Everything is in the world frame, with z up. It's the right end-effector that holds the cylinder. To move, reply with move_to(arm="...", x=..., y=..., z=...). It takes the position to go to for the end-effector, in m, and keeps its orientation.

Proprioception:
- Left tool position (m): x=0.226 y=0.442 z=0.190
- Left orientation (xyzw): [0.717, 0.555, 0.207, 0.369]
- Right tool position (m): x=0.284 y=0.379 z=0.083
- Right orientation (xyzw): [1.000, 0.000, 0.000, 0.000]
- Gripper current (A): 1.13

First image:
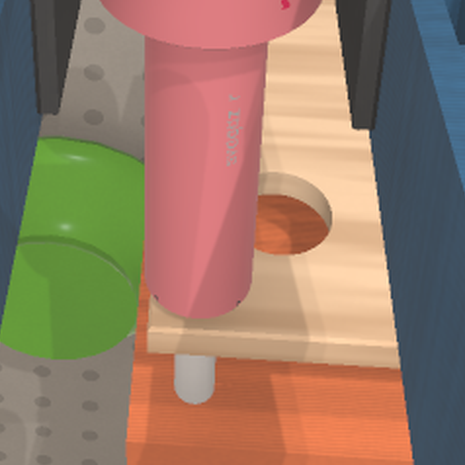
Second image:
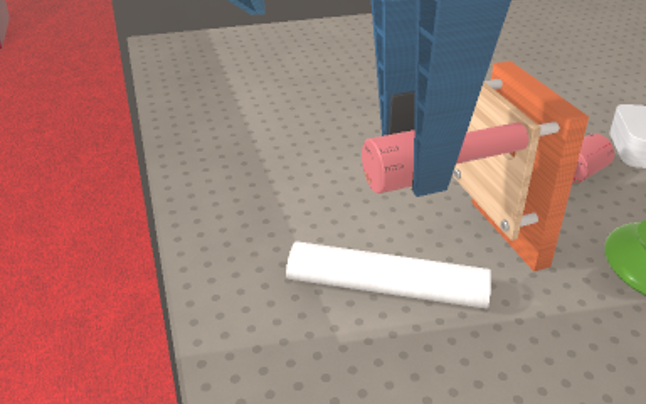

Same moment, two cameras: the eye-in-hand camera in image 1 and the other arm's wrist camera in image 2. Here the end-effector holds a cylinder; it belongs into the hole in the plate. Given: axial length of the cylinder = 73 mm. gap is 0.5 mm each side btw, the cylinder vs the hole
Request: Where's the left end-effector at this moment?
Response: x=0.226 y=0.442 z=0.190
